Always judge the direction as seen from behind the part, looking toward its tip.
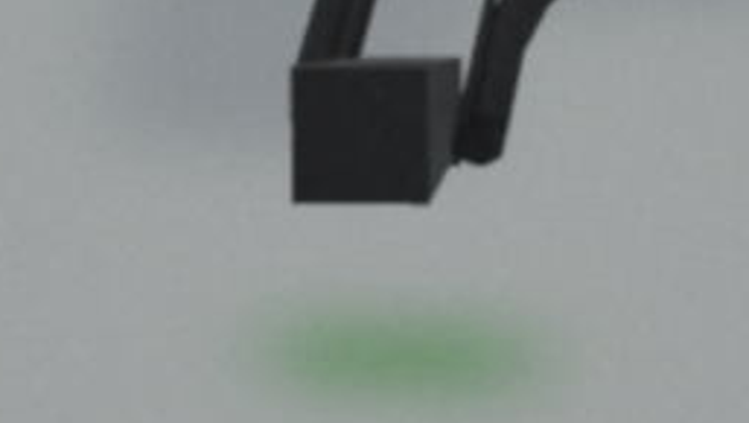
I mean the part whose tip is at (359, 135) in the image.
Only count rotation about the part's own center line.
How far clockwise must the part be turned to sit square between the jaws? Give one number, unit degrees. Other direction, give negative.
-11.8
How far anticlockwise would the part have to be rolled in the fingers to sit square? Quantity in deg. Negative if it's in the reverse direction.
11.8
